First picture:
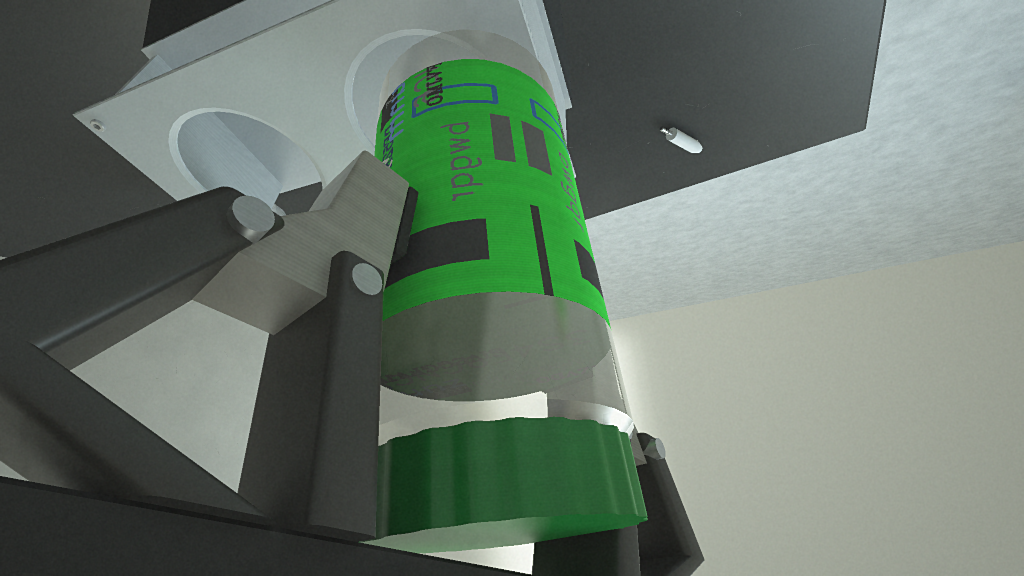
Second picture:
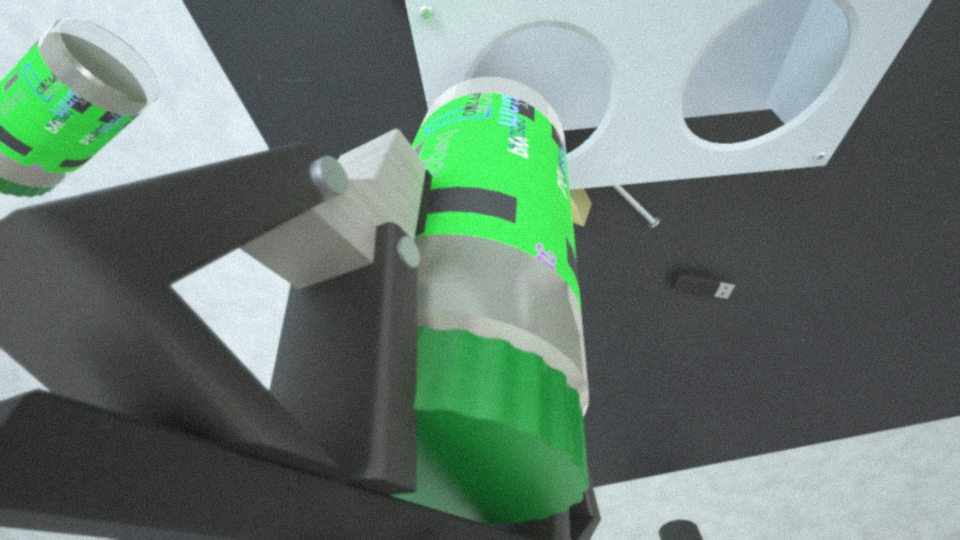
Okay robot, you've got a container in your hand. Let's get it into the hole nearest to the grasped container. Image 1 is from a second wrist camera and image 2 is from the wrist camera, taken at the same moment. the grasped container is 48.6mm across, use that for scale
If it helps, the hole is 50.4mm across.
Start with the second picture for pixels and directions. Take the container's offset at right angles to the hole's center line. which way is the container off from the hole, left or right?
left
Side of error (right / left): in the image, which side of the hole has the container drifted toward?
Left
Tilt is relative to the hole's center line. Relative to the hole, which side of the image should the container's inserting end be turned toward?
Left
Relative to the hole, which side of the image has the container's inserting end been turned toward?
Right
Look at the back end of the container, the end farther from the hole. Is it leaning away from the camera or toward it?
Toward it
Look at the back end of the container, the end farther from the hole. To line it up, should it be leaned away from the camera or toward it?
Away
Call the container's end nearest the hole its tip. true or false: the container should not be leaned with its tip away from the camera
true
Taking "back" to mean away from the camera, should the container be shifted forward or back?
forward
